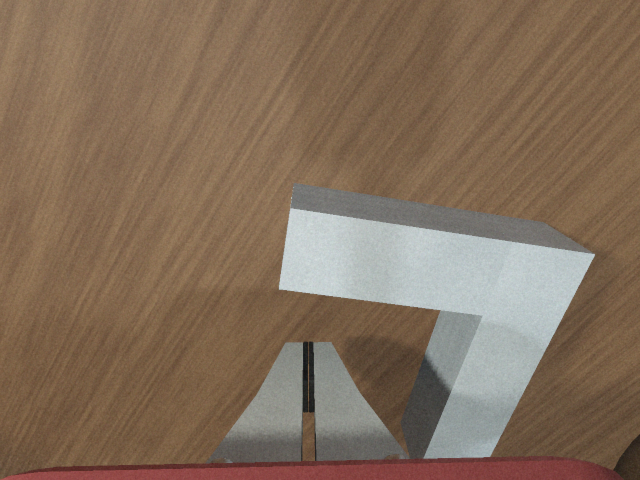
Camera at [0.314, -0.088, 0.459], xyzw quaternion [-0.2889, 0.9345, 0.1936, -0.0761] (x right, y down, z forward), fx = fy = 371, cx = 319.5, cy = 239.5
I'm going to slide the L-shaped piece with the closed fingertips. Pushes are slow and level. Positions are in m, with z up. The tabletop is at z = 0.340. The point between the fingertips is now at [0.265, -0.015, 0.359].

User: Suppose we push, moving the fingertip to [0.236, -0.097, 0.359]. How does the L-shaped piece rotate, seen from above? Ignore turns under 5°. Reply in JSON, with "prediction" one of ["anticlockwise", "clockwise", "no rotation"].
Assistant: {"prediction": "clockwise"}

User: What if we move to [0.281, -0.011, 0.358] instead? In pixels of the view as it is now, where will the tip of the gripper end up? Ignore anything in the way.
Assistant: [260, 341]

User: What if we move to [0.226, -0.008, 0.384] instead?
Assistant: [399, 478]

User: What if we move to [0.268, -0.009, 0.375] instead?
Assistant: [289, 399]

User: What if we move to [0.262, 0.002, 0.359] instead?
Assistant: [288, 390]

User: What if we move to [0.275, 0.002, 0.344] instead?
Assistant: [263, 346]
